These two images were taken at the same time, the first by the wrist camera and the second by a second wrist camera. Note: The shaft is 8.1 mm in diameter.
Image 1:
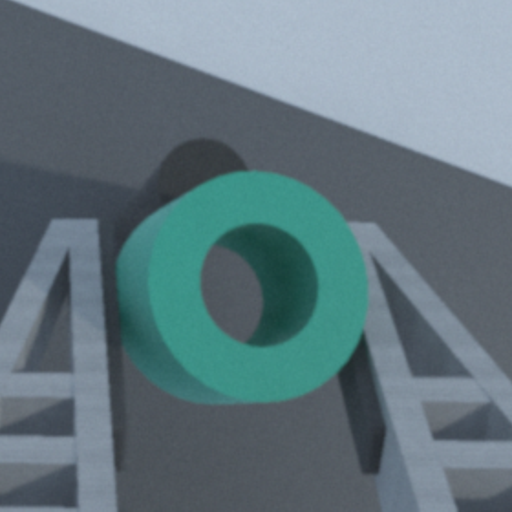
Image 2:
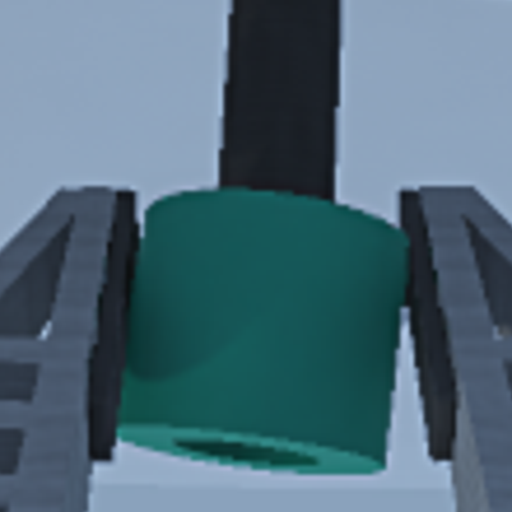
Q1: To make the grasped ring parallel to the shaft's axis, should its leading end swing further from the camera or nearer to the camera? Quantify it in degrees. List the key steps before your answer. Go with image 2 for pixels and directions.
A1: Leading end at [277, 228]
10 mm back along its center line: [256, 383]
If it were straight, that would be at [269, 385]
The difference has a component of 0.5 px nearer to the camera
At about 2.38 px/mm, that's 0.5 / 2.38 = 0.2 mm
Its rear end leans asin(0.2 / 10) = 1° that way, so its leading end points further from the camera
=> 1 degree nearer
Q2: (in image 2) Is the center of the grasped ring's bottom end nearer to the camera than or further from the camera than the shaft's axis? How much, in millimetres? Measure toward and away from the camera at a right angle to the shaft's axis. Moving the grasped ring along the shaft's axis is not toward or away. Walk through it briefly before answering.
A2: Image 2: leading end at [277, 228], shaft at [274, 228]
Image 1: leading end at [209, 299], shaft at [204, 185]
Let g be the gap along the axis, d the offset away from image 2's camera, and s the offset to the right in image 2
s ≈ 0.2 mm
In image 2 it looks 0.0 mm out along the axis: 0.97 g + 0.24 d = 0.0
In image 1 it looks 6.9 mm across the axis (down is positive): -0.72 d - 0.69 s = 6.9
Solving: g = 2.4 mm, d = -9.8 mm
=> 9.8 mm nearer
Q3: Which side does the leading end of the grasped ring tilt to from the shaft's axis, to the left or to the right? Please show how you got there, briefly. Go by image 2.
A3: Leading end at [277, 228]
10 mm back along its center line: [256, 383]
If it were straight, that would be at [269, 385]
The difference has a component of 12.7 px to the left
At about 16.68 px/mm, that's 12.7 / 16.68 = 0.8 mm
Its rear end leans asin(0.8 / 10) = 5° that way, so its leading end points to the right
=> right
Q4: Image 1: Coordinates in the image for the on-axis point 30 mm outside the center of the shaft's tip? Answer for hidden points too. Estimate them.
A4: [284, 108]
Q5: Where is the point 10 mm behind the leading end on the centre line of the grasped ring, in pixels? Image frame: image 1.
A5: [243, 289]
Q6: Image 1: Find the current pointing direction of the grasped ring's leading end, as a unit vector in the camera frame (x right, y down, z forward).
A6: [-0.15, 0.27, 0.95]
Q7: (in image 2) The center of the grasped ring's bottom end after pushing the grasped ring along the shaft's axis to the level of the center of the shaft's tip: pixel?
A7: [279, 191]
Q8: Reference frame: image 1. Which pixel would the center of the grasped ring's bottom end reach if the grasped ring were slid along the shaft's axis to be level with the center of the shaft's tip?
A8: [204, 302]
